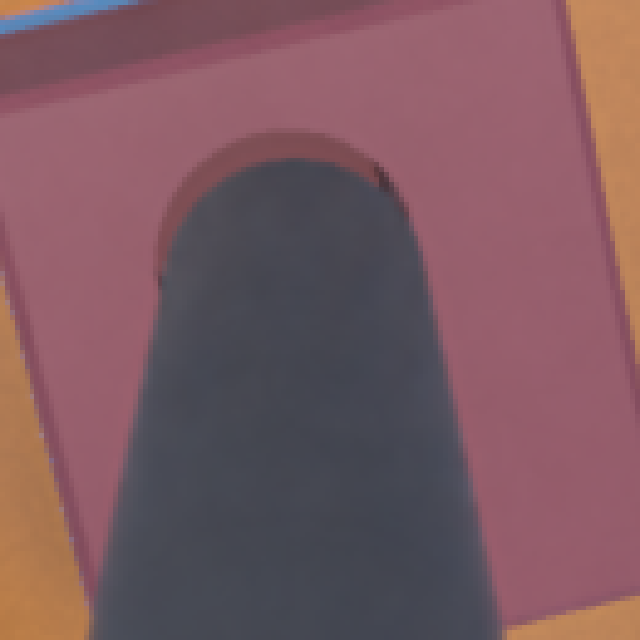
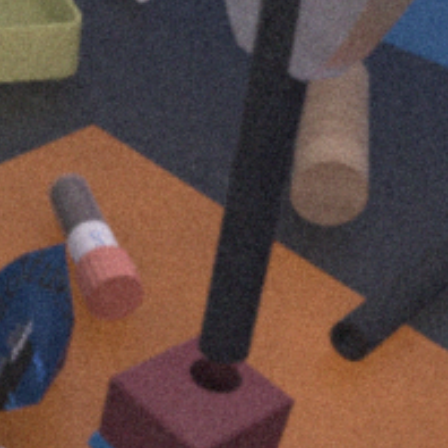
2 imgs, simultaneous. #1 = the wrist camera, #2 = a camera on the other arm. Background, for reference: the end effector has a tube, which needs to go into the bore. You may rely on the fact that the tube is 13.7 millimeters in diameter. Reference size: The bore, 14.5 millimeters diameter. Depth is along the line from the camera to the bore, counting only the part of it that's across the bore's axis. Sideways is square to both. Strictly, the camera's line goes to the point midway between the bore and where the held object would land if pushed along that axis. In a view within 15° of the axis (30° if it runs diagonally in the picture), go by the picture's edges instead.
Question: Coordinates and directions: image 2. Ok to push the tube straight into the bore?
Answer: Not yet. Swing the tube's rear end 4 degrees right and 6 degrees towards the camera, pivoting on its tip. Shift the tube 0.8 mm towards the camera. Then guide it straight in.
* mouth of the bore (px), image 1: (286, 258)
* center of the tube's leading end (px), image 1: (295, 287)
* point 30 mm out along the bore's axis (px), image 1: (366, 418)
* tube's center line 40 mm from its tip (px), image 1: (295, 531)
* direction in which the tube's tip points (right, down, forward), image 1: [0.00, -0.21, 0.98]
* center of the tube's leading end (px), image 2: (223, 349)
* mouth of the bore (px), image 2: (215, 375)
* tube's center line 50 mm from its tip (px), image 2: (259, 176)
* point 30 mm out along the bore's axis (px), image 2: (241, 286)
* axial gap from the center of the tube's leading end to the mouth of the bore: 8.5 mm
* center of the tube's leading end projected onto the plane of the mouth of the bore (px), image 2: (216, 373)
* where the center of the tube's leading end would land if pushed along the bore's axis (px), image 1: (276, 249)
